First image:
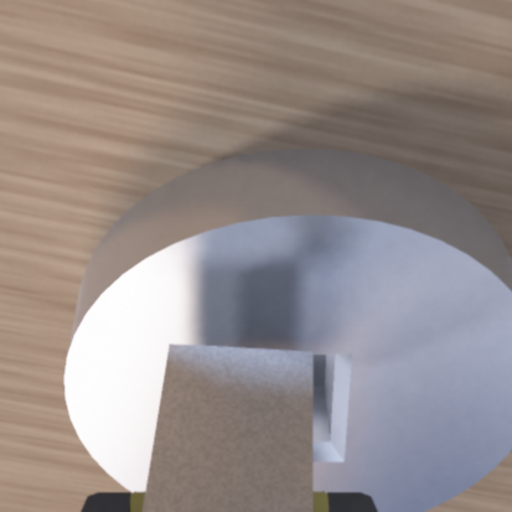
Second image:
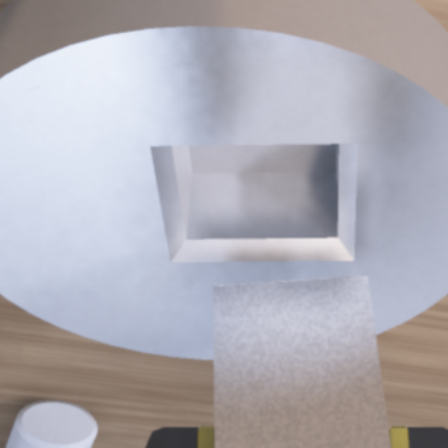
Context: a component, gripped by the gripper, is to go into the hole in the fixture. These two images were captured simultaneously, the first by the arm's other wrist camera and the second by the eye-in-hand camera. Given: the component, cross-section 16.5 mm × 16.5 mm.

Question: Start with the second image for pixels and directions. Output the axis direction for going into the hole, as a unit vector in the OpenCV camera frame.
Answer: [0.00, -0.67, 0.74]

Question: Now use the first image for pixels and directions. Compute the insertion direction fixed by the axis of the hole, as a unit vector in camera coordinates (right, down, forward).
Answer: [0.00, -0.53, 0.85]

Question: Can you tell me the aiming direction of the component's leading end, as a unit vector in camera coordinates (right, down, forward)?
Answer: [0.07, -0.54, 0.84]

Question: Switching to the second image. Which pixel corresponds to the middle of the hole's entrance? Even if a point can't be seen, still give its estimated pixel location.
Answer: (258, 206)

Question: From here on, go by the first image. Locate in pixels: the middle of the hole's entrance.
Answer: (266, 411)

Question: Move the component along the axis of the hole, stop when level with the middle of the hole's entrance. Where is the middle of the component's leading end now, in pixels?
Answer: (240, 349)

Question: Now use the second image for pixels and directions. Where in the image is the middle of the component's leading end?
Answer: (291, 319)

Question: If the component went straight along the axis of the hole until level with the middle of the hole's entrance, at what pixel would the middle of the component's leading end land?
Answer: (291, 266)

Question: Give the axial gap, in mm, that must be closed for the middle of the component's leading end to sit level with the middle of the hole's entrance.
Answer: 6.8 mm

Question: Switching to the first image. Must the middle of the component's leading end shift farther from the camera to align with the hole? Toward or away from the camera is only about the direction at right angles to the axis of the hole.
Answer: Yes

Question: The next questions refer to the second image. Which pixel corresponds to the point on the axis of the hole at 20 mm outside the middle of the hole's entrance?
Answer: (252, 381)

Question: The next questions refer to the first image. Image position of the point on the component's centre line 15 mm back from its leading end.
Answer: (231, 508)

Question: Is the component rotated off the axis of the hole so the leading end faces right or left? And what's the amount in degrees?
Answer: Right, 4°

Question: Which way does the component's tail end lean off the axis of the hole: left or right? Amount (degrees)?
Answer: Left, 4°

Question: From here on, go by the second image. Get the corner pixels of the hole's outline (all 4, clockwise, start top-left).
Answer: (169, 157), (339, 155), (338, 251), (184, 253)

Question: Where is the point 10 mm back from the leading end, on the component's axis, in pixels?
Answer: (297, 406)

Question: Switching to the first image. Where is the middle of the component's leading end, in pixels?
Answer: (240, 393)

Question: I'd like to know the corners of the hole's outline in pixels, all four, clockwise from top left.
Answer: (197, 365), (336, 364), (331, 453), (201, 454)

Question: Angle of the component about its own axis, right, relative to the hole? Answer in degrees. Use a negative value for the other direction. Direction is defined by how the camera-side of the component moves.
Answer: 1
